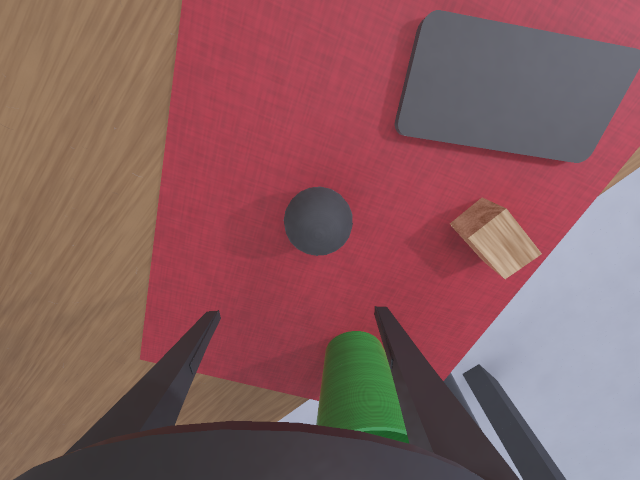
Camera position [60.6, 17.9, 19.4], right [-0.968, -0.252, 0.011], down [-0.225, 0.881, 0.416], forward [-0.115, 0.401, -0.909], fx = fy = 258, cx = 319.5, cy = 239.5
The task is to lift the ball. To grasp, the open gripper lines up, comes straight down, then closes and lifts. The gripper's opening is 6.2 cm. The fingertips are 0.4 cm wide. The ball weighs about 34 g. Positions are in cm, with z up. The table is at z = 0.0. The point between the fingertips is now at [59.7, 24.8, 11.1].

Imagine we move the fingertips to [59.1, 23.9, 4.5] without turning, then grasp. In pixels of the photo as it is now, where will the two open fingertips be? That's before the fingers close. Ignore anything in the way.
[267, 233] and [366, 230]

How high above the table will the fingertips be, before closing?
4.5 cm

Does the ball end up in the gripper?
No.

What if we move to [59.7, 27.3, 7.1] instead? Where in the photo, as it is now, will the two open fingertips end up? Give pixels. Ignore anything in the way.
[239, 299] and [346, 296]

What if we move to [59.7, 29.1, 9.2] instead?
[224, 351] and [339, 348]

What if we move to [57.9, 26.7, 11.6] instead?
[254, 364] and [401, 360]

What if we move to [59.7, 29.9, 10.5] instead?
[214, 383] and [337, 380]
